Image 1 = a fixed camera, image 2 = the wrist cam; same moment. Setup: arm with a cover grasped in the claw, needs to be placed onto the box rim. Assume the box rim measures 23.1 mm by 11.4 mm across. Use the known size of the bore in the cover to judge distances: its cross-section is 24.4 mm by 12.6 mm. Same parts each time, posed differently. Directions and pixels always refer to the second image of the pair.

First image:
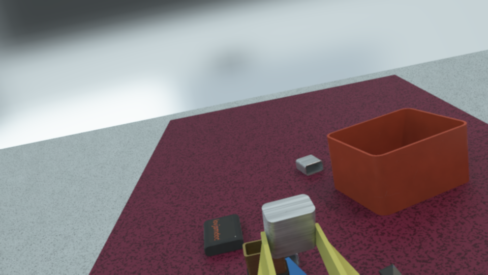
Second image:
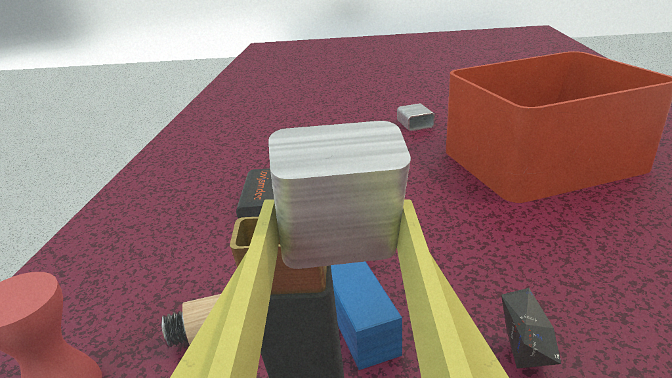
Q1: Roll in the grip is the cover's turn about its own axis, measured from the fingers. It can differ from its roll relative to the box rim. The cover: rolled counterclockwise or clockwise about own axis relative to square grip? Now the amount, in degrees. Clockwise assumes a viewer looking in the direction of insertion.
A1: 8° counterclockwise

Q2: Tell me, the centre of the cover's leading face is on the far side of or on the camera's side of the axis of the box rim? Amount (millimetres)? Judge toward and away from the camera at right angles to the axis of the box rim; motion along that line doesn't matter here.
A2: 10 mm to the camera's side

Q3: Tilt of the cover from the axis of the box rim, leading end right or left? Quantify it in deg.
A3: 3° left

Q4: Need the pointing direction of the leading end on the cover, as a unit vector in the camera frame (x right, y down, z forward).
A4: [0.00, 0.71, 0.71]

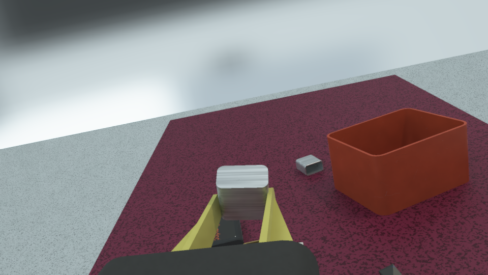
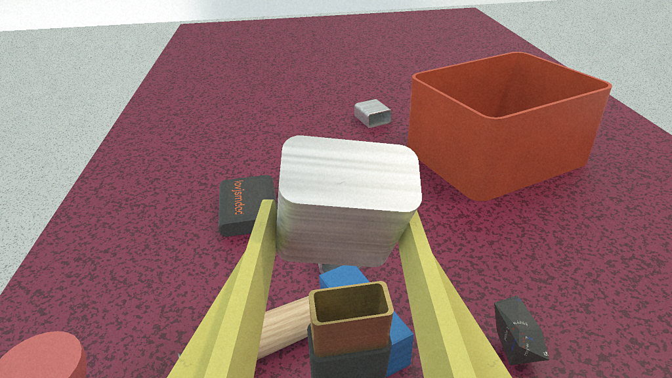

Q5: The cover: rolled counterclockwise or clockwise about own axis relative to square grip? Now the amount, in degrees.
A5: 1° clockwise

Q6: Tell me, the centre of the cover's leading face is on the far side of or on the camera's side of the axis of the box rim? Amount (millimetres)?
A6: 2 mm to the far side

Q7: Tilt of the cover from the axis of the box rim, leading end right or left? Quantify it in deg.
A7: 8° left

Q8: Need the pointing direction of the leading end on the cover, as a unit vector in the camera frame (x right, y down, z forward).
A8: [-0.13, 0.51, 0.85]

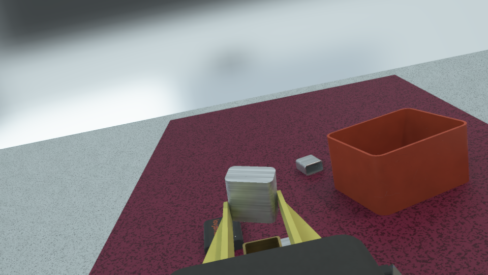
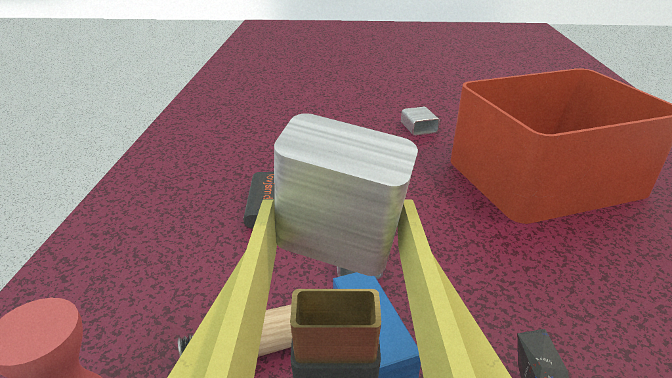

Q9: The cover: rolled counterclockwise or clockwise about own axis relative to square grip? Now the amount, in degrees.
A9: 18° clockwise

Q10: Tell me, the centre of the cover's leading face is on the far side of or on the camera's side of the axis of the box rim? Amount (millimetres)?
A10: 7 mm to the far side

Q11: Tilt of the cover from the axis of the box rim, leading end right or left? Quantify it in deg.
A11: 5° left

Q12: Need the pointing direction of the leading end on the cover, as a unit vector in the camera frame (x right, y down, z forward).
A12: [-0.09, 0.72, 0.69]
